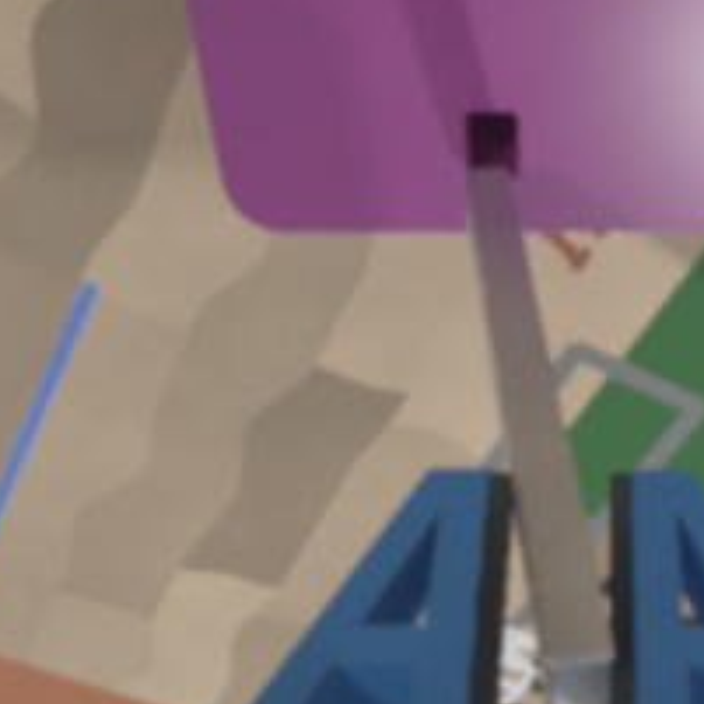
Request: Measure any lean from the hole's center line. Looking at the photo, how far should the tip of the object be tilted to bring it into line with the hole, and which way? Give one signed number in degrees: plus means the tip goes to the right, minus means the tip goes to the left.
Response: 7°
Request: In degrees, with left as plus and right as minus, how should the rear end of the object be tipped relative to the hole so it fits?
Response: +7°
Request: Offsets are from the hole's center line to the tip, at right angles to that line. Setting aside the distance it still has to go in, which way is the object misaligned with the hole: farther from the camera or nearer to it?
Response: Farther
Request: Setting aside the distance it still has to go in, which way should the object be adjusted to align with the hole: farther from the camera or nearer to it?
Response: Nearer
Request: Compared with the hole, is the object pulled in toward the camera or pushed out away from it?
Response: Pushed out
